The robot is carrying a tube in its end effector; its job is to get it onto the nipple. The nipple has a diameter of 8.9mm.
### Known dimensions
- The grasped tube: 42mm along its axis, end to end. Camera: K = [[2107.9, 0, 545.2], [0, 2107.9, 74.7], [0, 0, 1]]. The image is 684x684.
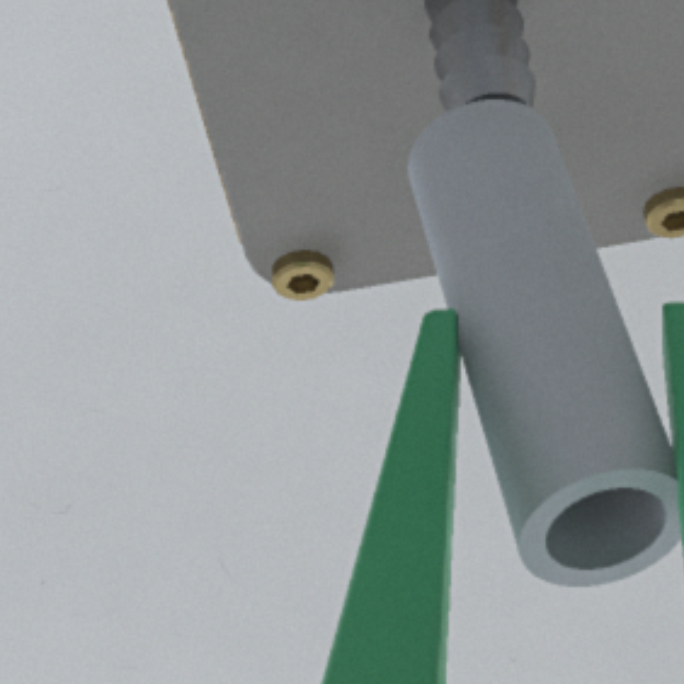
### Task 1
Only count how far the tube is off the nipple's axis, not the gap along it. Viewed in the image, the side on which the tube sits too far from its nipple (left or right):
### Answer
Left

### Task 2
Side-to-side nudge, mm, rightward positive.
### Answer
1.6 mm

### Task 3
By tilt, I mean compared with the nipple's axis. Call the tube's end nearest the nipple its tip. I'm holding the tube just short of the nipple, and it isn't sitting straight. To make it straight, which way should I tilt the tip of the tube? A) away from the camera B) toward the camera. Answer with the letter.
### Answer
B

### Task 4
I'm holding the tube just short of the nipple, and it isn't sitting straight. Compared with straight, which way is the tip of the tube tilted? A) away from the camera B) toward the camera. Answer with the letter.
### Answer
A

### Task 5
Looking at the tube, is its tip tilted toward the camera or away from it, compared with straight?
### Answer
away

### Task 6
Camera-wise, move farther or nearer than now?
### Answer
Nearer

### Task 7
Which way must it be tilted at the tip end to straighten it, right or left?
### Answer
right

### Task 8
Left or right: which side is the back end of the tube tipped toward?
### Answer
Right
